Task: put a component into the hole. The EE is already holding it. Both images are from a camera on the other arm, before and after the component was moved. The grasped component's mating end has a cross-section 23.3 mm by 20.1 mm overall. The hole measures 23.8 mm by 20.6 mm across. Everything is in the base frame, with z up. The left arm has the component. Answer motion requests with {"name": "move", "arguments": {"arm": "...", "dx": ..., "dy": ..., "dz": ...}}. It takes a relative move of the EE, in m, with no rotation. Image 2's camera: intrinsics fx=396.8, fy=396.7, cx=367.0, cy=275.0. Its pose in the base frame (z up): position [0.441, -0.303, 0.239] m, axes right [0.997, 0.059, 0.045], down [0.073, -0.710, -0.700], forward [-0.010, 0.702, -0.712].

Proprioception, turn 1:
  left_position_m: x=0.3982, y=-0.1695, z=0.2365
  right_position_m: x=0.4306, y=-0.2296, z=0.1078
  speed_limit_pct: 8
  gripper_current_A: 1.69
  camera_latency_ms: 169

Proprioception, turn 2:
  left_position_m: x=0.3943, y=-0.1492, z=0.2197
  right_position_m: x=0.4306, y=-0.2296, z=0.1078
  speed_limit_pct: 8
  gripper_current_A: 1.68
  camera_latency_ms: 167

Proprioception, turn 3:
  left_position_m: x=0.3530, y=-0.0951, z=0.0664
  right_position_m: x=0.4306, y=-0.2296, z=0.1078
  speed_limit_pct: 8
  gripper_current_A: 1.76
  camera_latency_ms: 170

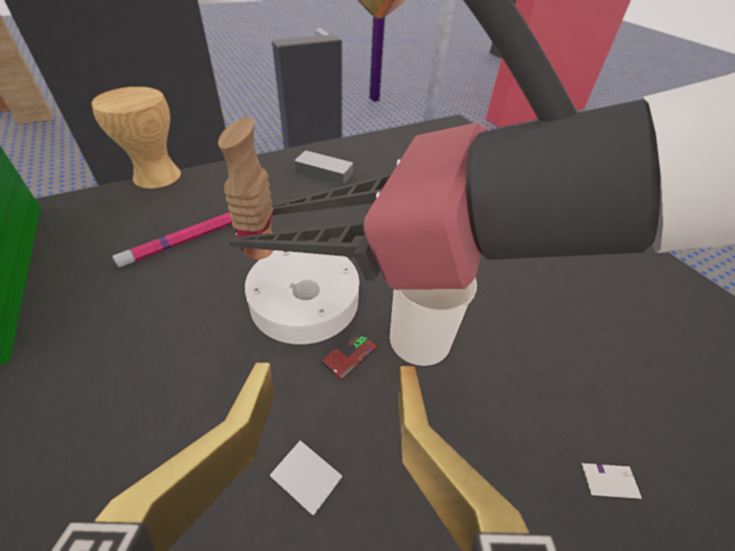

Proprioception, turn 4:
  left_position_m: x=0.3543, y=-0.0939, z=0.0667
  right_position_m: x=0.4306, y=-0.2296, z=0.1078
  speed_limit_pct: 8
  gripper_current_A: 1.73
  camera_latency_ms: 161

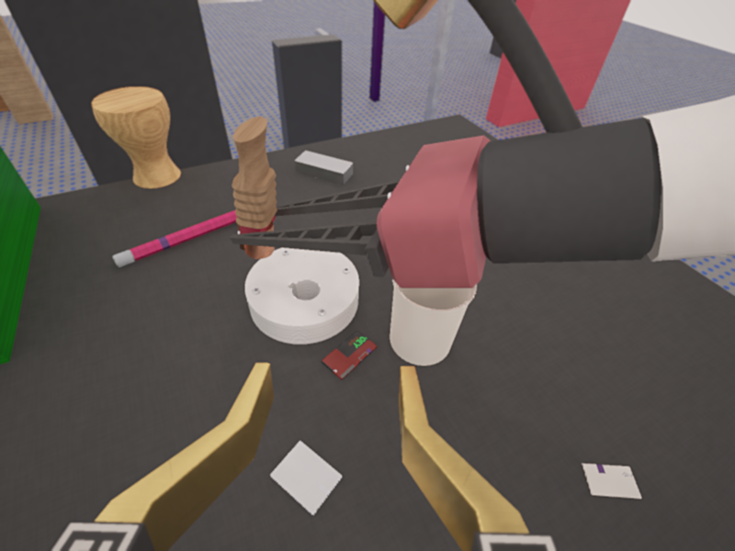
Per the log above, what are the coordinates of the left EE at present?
x=0.3543, y=-0.0939, z=0.0667

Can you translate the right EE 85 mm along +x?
{"name": "move", "arguments": {"arm": "right", "dx": 0.0850, "dy": 0.0000, "dz": 0.0000}}

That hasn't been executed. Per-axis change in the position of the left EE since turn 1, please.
x=-0.0439, y=0.0756, z=-0.1698
